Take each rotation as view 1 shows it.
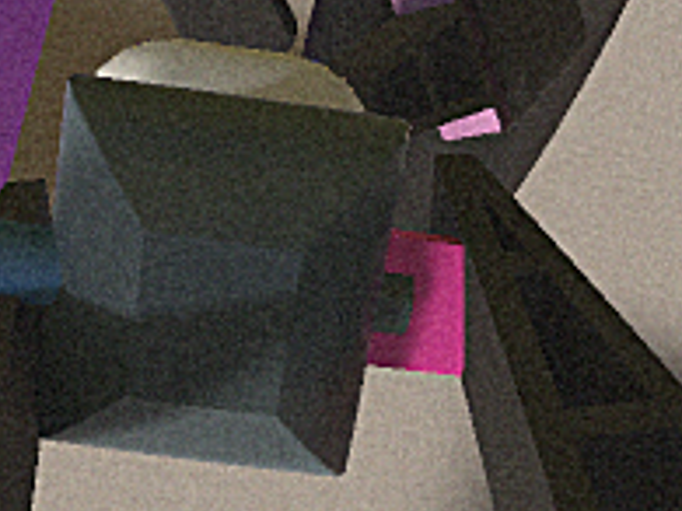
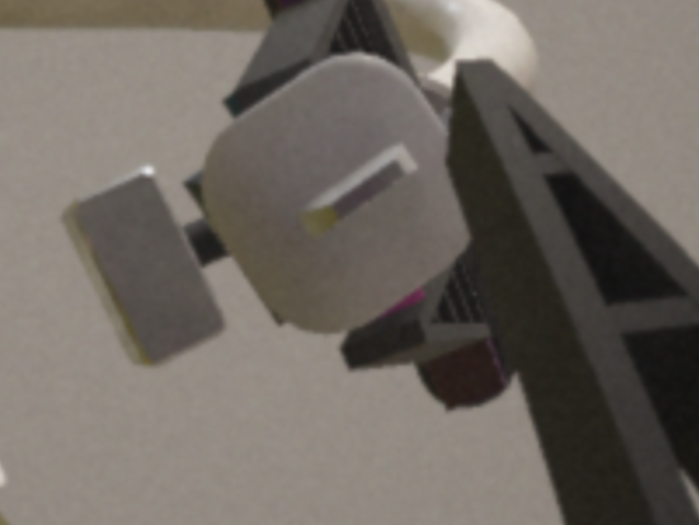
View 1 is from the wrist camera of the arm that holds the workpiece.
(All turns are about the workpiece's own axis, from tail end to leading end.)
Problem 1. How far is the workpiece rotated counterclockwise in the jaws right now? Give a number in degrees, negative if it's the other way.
-11.5
